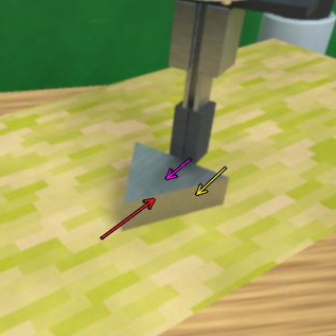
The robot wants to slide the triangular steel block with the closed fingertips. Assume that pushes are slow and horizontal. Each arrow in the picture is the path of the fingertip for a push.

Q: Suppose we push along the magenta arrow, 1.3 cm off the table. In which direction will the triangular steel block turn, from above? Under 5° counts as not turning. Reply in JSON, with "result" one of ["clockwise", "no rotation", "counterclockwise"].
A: {"result": "no rotation"}
